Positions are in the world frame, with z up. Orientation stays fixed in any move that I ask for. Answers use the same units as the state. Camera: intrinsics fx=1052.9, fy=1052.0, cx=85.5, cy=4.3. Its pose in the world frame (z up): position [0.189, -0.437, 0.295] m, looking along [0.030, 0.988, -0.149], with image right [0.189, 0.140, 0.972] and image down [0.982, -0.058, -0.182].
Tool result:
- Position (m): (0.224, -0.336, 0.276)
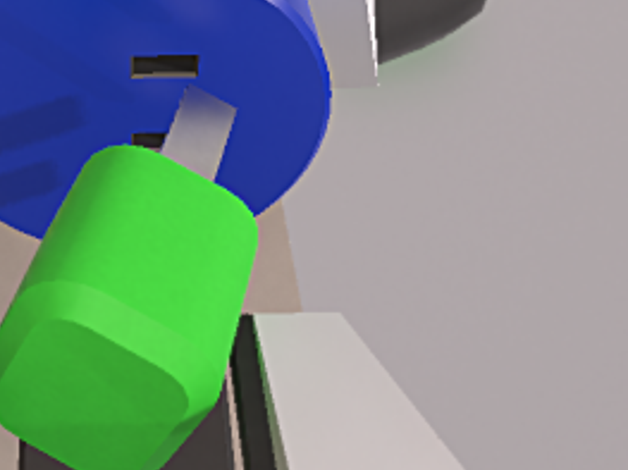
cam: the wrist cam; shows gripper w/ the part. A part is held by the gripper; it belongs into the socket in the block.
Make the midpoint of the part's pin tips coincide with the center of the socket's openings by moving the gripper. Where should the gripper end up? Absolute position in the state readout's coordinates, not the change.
(0.221, -0.330, 0.273)
